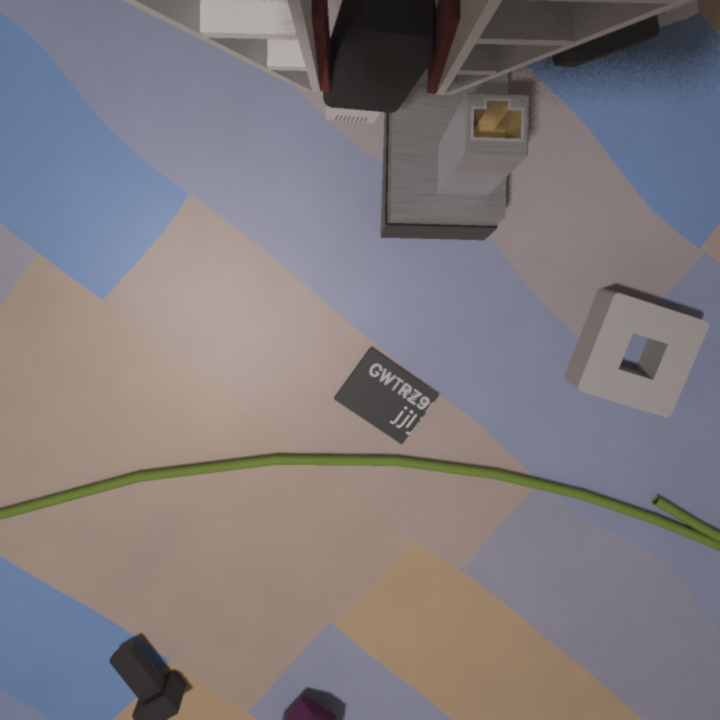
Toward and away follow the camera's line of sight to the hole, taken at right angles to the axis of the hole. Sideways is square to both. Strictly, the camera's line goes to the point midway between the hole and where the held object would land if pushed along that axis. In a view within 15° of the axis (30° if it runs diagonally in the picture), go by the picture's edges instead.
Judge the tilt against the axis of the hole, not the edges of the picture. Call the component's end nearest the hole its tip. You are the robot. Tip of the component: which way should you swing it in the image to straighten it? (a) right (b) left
a
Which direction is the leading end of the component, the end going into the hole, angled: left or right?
left
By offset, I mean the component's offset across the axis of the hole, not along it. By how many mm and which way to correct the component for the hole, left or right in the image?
34.9 mm right
